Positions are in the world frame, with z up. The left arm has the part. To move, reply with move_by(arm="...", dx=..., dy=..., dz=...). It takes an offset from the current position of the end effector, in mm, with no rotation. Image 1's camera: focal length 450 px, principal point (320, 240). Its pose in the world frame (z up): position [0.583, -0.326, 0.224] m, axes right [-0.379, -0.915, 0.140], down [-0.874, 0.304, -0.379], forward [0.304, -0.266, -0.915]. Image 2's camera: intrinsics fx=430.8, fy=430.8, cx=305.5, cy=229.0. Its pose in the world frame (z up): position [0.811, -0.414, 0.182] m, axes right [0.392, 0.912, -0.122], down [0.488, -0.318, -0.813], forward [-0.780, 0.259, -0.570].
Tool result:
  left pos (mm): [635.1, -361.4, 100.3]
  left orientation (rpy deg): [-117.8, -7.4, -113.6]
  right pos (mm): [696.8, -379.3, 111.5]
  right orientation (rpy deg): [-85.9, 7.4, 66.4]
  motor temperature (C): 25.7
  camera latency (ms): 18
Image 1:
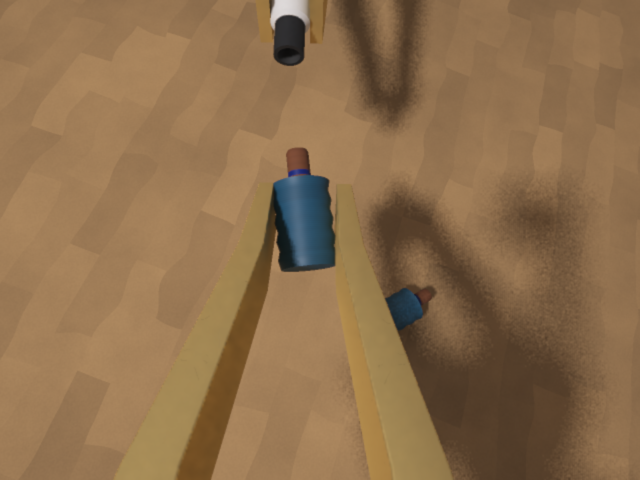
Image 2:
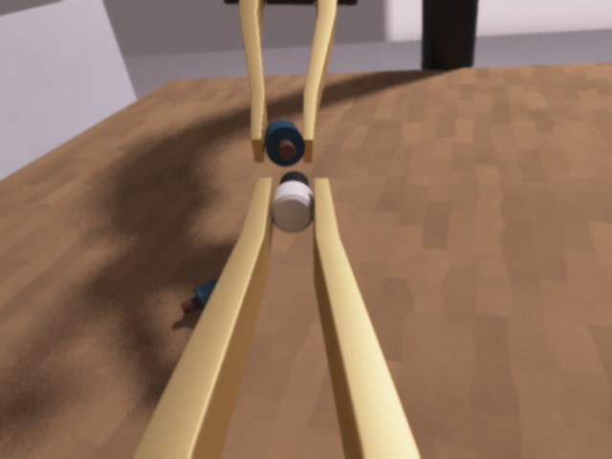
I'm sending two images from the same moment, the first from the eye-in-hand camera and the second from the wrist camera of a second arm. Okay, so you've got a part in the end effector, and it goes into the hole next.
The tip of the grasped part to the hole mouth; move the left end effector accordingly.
move_by(arm="left", dx=33.2, dy=-9.8, dz=3.1)
